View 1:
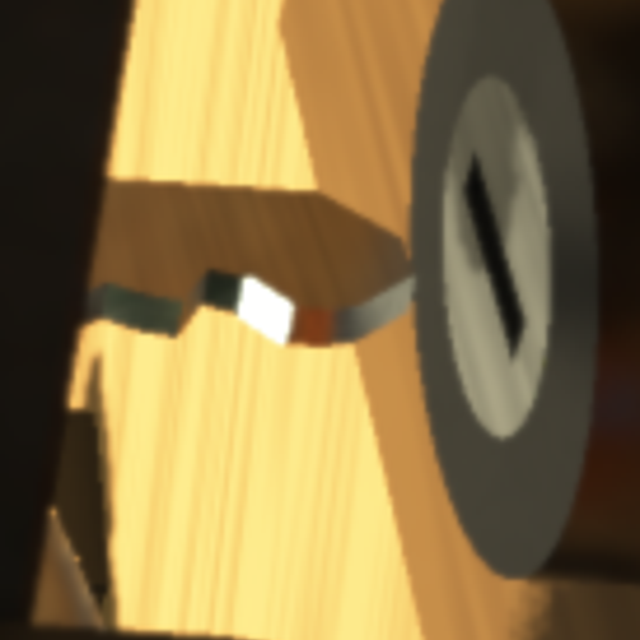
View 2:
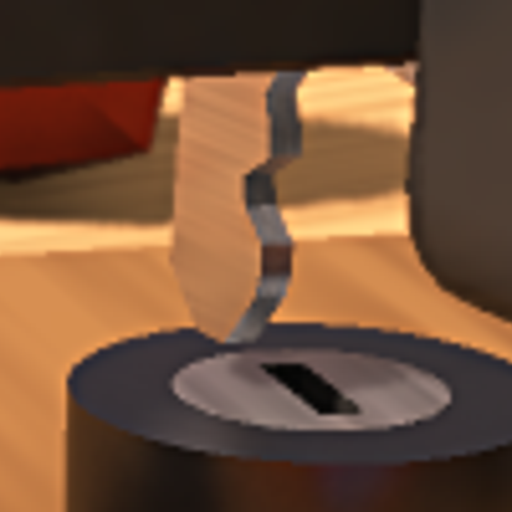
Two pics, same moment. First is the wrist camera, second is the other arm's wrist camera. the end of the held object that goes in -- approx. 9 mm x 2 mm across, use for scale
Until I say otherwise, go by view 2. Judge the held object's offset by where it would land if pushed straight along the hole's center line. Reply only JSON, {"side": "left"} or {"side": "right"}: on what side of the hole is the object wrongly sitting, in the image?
{"side": "left"}
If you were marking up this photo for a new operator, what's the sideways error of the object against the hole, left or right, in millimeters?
Left, 4.7 mm
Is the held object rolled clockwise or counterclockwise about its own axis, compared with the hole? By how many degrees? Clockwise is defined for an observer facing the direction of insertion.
Counterclockwise, 12 degrees
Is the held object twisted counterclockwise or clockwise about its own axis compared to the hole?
Counterclockwise
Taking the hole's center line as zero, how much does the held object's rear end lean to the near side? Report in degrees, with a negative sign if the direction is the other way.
-1
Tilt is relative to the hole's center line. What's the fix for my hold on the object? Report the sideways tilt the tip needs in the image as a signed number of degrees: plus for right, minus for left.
2°
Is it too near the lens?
No
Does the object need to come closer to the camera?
Yes.
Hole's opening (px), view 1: (494, 254)
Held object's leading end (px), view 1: (404, 274)
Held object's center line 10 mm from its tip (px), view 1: (178, 259)
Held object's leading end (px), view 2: (225, 335)
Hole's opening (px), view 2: (311, 389)
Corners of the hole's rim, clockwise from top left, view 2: (256, 366), (302, 363), (367, 413), (321, 416)
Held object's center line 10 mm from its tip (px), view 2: (240, 151)
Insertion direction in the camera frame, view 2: [-0.04, 0.92, 0.39]
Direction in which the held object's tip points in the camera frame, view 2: [-0.07, 0.92, 0.38]
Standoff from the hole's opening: 2.6 mm
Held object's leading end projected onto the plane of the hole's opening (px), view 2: (223, 381)
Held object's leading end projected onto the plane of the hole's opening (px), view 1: (463, 277)
